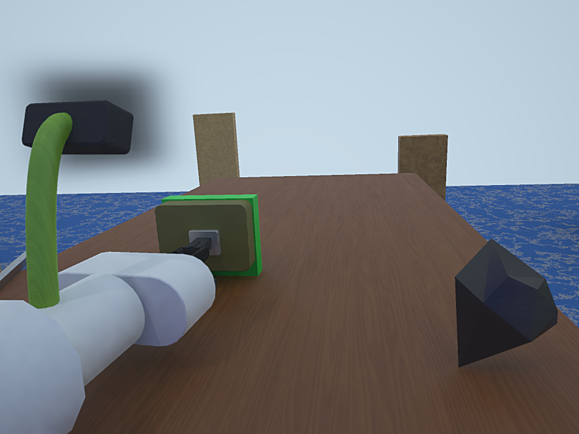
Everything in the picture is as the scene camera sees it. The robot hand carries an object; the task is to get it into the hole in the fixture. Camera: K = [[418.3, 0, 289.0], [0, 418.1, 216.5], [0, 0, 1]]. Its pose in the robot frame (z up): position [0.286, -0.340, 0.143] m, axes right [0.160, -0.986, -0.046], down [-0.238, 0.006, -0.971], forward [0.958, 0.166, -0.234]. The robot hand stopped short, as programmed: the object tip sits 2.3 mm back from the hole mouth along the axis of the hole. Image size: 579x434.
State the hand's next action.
It's lined up and straight, so slide it straight in.
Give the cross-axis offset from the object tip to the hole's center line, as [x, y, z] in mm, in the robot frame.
[0.0, 0.0, 0.0]
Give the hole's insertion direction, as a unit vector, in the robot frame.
[1.00, 0.00, 0.00]
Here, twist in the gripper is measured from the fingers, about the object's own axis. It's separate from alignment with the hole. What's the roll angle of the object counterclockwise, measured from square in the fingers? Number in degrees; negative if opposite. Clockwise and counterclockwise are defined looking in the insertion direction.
0
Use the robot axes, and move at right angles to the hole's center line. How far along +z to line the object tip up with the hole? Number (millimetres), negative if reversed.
0.0
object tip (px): [203, 244]
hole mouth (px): [203, 243]
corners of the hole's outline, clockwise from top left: [195, 237], [211, 237], [212, 249], [196, 248]
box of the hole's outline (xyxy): [195, 237, 212, 249]
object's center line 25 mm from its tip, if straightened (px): [193, 252]
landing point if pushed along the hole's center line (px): [203, 243]
